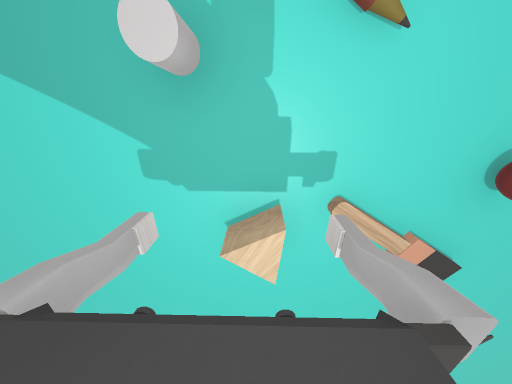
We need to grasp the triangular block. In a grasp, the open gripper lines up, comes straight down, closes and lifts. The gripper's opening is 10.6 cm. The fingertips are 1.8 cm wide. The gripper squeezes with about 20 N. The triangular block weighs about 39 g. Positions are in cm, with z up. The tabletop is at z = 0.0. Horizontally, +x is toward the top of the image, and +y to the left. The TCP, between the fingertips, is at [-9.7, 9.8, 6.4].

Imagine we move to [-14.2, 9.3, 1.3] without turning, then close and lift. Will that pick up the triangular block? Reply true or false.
true
